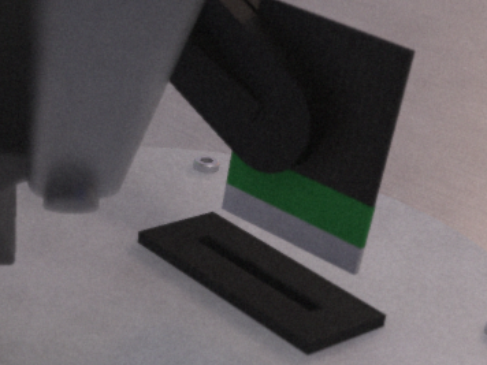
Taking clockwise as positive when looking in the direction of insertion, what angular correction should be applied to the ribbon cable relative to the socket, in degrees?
9°
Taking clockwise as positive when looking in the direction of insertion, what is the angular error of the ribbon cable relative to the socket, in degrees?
-9°
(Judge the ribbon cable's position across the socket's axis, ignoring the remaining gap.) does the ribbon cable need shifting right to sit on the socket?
no
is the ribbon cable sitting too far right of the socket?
yes
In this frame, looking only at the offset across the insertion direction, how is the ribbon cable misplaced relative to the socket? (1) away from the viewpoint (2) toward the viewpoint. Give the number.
2
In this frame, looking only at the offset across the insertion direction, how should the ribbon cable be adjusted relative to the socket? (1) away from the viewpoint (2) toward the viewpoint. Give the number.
1
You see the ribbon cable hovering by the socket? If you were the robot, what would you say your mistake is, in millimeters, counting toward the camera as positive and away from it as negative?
+3 mm
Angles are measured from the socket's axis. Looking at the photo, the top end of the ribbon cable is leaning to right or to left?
right
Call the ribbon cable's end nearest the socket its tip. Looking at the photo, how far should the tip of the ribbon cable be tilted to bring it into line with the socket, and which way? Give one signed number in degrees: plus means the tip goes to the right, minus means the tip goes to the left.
3°
